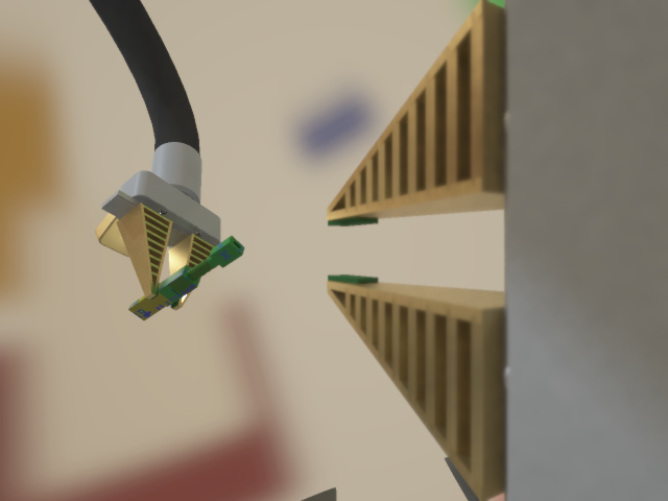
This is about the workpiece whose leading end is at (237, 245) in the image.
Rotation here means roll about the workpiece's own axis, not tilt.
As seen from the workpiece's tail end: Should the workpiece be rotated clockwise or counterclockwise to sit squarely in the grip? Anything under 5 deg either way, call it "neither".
clockwise

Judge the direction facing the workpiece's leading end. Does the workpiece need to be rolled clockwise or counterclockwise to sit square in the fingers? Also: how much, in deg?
17 deg counterclockwise

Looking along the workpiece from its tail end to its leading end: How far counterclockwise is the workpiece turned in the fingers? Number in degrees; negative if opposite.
17
